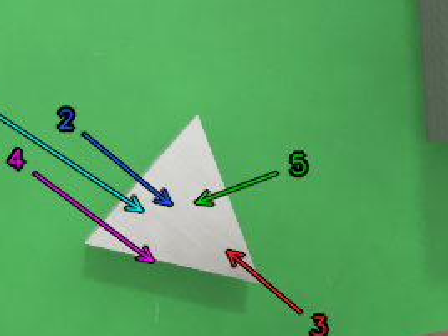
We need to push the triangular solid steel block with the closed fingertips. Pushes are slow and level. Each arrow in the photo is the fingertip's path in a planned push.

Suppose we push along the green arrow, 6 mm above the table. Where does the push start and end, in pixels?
From (276, 172) to (196, 202)

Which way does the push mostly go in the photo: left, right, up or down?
left

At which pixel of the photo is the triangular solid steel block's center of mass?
(177, 211)

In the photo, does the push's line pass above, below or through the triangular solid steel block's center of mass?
Through it

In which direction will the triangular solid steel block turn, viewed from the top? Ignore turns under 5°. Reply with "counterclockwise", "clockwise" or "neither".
neither
